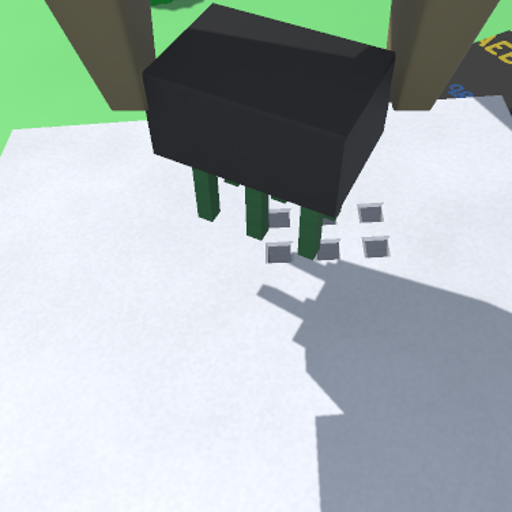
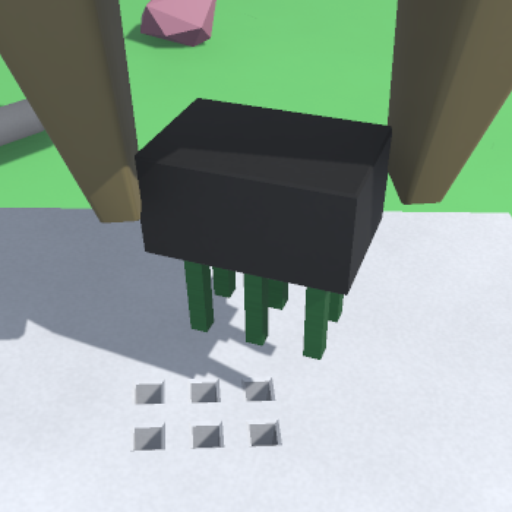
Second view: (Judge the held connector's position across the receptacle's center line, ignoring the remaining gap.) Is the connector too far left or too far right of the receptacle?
right
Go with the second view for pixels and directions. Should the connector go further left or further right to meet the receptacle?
left
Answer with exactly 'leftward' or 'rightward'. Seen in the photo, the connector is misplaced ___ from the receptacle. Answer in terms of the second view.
rightward
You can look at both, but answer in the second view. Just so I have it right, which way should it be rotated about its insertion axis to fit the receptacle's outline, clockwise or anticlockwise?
Anticlockwise
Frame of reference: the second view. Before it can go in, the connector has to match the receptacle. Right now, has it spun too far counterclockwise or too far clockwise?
clockwise
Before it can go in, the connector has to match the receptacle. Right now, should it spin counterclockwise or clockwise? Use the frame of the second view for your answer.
counterclockwise
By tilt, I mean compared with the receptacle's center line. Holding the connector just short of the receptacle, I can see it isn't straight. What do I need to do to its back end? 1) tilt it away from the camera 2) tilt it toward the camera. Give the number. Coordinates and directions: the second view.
2
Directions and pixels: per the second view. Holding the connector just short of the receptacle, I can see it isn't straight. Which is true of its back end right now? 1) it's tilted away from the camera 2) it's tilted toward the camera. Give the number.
1
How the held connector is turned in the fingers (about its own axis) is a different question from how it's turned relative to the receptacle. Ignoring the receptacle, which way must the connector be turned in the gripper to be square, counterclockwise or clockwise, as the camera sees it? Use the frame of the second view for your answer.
It must be turned counterclockwise in the gripper.
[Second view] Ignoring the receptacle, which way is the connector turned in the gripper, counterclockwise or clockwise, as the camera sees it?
It's turned clockwise in the gripper.
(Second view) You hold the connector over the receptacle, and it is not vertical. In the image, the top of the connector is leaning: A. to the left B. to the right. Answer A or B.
A
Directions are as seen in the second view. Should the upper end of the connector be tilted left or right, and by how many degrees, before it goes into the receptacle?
Right, 5.2 degrees
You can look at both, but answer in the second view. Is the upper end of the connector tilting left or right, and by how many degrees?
Left, 5.2 degrees
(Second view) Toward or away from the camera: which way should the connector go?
Toward the camera
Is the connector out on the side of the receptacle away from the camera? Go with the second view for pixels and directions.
Yes
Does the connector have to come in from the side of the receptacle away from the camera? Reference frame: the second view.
Yes
